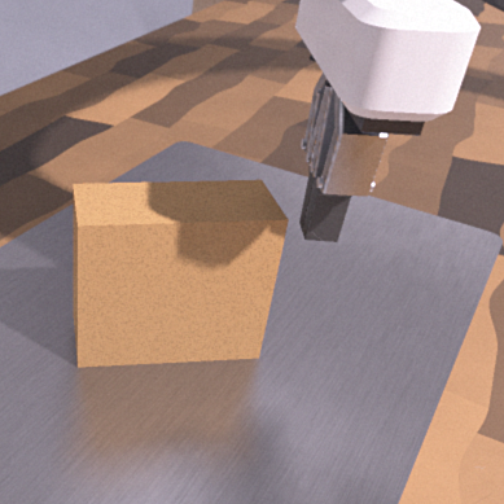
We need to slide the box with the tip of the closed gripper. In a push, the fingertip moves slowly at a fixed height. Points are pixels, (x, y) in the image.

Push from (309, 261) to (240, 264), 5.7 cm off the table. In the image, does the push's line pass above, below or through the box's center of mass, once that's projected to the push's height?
Below it

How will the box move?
It slides, and turns clockwise by about 10° (seen from above).
